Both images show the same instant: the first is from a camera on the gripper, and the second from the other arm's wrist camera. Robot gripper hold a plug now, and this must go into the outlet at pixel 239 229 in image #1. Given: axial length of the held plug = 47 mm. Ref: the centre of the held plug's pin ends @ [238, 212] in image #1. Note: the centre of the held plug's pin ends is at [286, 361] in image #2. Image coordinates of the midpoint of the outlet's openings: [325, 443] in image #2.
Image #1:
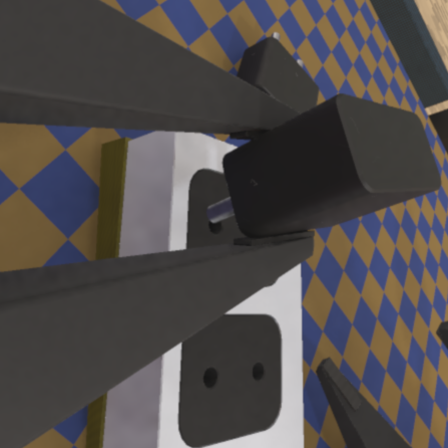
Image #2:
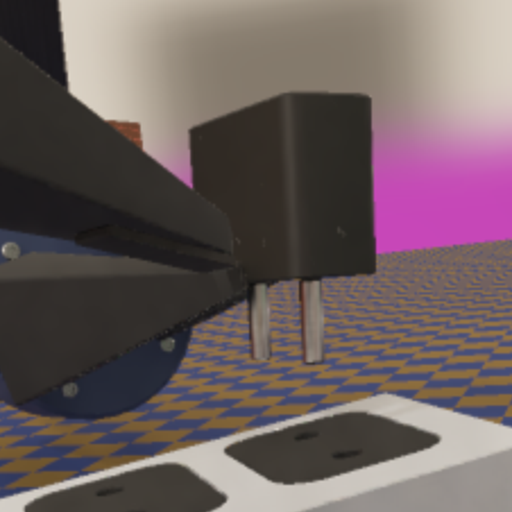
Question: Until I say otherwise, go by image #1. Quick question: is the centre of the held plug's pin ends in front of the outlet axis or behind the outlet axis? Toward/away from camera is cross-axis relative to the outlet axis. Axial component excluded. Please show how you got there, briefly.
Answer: Image #1: tip at [238, 212], outlet at [239, 229]
Image #2: tip at [286, 361], outlet at [325, 443]
Let g be the gap along the axis, d the offset away from image #1's camera, and s the offset downward in image #1
s ≈ -4.8 mm
In image #1 it looks 0.5 mm out along the axis: 0.73 g + 0.68 d + 0.01 s = 0.5
In image #2 it looks 17.5 mm out along the axis: 0.96 g - 0.21 d - 0.16 s = 17.5
Solving: g = 14.3 mm, d = -14.5 mm
Answer: In front

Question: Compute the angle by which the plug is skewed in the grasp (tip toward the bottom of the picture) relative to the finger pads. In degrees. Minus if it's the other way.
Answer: +17

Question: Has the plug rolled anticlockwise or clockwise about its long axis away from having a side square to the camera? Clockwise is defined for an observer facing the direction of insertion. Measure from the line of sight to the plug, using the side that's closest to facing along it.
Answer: Clockwise

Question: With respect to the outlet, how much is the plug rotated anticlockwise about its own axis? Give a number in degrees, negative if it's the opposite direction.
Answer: +12

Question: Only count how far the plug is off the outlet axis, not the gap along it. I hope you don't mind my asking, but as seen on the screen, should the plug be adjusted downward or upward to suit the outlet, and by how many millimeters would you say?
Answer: Downward, 4.8 mm

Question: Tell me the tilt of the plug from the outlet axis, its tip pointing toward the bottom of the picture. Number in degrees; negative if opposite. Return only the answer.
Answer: +9

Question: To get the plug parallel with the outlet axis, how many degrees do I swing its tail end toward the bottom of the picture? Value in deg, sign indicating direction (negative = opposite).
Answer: +9
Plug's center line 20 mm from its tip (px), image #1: [296, 188]
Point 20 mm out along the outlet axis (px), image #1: [291, 221]
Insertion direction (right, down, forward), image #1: [-0.79, 0.17, 0.59]
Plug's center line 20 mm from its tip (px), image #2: [281, 259]
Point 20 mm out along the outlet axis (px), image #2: [307, 340]
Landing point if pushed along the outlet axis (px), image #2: [299, 429]
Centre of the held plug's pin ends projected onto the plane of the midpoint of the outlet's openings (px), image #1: [201, 219]
